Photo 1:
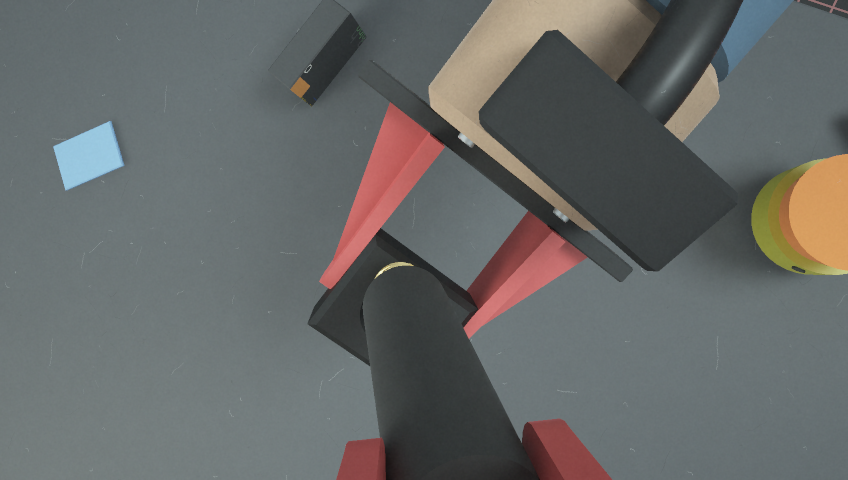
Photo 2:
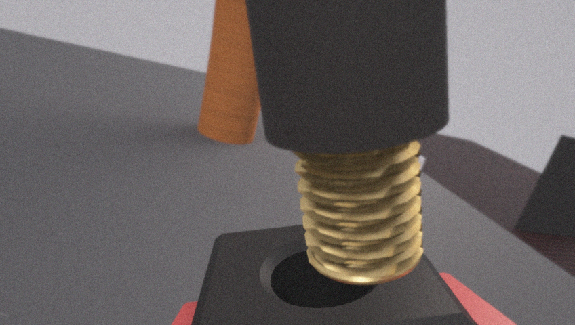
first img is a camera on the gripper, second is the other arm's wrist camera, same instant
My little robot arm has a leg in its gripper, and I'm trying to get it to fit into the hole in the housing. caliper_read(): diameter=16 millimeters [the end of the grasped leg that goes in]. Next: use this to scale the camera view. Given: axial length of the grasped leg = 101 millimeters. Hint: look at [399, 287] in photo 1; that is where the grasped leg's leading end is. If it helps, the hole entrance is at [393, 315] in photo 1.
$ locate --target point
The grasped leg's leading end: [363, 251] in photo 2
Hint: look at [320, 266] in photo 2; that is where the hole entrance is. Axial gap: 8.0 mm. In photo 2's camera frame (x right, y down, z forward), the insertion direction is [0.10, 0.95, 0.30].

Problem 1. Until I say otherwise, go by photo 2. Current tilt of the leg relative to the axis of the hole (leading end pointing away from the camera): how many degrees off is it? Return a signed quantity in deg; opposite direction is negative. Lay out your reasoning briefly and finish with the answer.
Leading end at [363, 251]
20 mm back along its center line: [351, 109]
If it were straight, that would be at [357, 107]
The difference has a component of 1.2 px toward the camera
At about 1.55 px/mm, that's 1.2 / 1.55 = 0.8 mm
Its tail end leans asin(0.8 / 20) = 2° that way, so its leading end points away from the camera
Answer: 2

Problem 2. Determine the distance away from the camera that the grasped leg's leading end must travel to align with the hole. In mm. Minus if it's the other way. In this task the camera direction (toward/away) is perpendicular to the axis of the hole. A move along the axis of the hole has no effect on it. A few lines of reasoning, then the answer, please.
Photo 2: leading end at [363, 251], hole at [320, 266]
Photo 1: leading end at [399, 287], hole at [393, 315]
Let g be the gap along the axis, d the offset away from photo 2's camera, and s the offset to the right in photo 2
s ≈ 6.7 mm
In photo 2 it looks 1.7 mm out along the axis: 0.84 g + 0.55 d - 0.03 s = 1.7
In photo 1 it looks 2.1 mm across the axis (right is positive): -0.75 d - 0.67 s = 2.1
Solving: g = 8.0 mm, d = -8.8 mm
Answer: 8.8
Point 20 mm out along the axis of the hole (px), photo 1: [395, 338]
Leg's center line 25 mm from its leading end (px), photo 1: [407, 315]
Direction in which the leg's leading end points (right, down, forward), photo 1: [-0.13, -0.18, 0.97]
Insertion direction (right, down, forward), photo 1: [-0.08, -0.19, 0.98]
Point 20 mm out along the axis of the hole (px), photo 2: [310, 153]
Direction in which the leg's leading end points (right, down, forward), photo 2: [0.14, 0.93, 0.33]
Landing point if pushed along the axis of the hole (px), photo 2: [365, 299]
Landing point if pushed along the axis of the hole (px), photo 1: [398, 280]

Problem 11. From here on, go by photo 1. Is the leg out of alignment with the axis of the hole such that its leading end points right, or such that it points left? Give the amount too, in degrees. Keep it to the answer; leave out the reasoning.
Left, 3°

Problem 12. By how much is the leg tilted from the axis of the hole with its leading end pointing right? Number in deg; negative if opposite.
-3
